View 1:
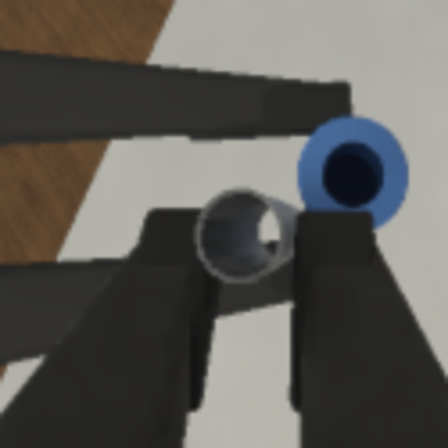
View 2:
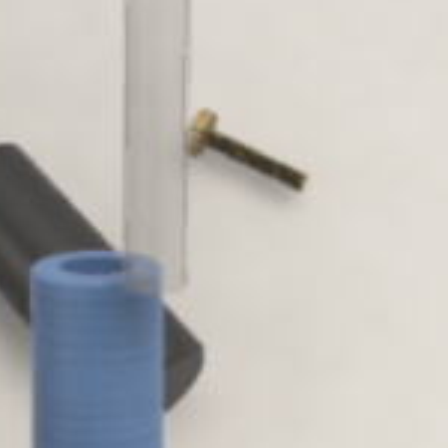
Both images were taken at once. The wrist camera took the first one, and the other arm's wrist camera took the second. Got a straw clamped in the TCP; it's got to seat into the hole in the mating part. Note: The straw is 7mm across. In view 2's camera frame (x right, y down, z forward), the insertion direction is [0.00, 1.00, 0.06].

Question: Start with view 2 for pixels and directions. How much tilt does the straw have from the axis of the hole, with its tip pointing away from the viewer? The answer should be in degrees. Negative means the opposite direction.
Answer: 1
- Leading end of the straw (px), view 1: (282, 231)
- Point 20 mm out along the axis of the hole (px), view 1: (356, 167)
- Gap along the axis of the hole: 0.2 mm
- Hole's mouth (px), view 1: (353, 174)
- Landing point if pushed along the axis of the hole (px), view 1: (282, 231)
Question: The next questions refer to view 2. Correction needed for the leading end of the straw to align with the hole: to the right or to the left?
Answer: Left
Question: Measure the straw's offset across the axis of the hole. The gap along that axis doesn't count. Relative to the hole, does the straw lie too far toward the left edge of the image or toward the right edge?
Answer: It lies too far toward the right edge.
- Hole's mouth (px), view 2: (96, 265)
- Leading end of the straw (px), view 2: (154, 285)
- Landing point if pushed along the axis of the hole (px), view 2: (154, 287)
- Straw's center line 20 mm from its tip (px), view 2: (156, 99)
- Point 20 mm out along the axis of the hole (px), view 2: (95, 90)
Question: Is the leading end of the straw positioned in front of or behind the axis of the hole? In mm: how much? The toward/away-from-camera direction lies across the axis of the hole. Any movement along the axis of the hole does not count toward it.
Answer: 10.0 mm in front
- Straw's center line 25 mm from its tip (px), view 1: (274, 231)
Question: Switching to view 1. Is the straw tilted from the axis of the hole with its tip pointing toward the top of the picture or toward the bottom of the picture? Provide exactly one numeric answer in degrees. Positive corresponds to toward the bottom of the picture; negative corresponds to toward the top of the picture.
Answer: -1
